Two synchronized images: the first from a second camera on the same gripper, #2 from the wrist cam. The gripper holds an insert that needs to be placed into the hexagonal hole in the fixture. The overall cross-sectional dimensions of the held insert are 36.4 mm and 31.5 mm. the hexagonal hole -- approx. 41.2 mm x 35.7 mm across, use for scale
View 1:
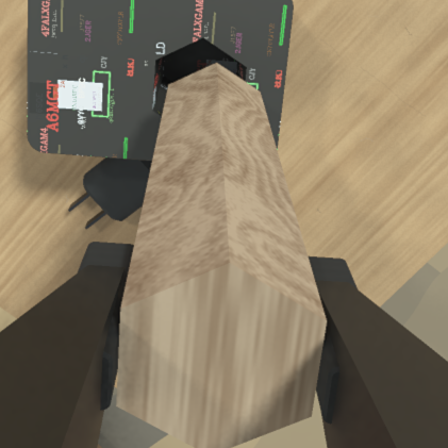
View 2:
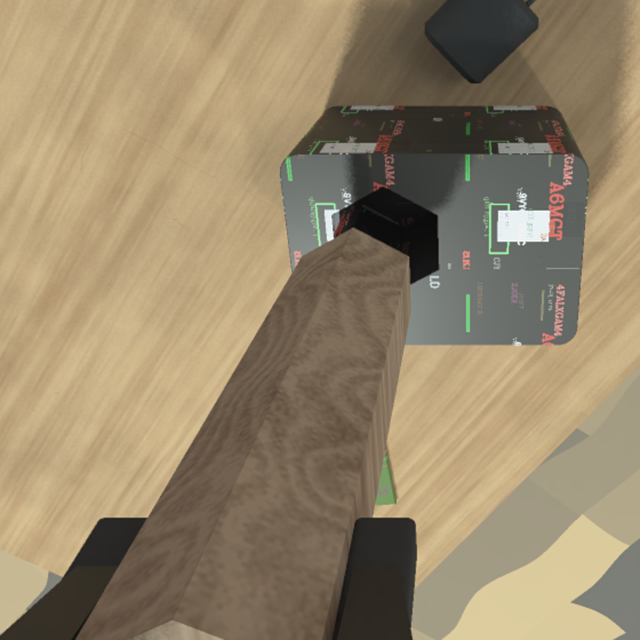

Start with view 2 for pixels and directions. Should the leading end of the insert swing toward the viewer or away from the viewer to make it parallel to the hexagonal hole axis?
Toward

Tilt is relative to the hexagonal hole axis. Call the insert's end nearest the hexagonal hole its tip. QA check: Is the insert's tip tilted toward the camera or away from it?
The tip is tilted 2° away from the camera.

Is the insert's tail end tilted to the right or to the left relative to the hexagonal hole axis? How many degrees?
Left, 1 degree

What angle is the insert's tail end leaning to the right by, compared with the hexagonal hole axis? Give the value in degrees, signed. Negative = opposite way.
-1

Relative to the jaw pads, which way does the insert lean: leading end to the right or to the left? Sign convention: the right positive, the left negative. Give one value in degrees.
0
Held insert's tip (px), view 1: (212, 113)
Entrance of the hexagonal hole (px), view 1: (199, 89)
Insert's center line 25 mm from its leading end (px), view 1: (213, 139)
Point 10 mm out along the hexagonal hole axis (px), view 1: (198, 95)
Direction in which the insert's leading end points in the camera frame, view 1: [-0.02, -0.29, 0.96]
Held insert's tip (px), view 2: (357, 284)
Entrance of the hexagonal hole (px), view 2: (386, 243)
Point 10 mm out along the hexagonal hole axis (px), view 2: (382, 256)
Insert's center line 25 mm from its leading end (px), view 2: (341, 327)
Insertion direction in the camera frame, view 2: [0.00, -0.40, 0.91]
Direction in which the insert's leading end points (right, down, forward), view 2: [0.01, -0.37, 0.93]
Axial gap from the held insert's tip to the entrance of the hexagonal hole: 30.1 mm
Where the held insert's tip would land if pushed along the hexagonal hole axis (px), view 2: (371, 241)
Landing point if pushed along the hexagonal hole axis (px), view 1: (211, 91)

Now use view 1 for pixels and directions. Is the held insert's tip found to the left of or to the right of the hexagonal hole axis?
Right

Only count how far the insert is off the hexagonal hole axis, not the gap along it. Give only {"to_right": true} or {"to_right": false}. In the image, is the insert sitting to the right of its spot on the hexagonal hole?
{"to_right": true}

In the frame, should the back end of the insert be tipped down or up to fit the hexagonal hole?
up

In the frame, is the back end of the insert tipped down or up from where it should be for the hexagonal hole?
down
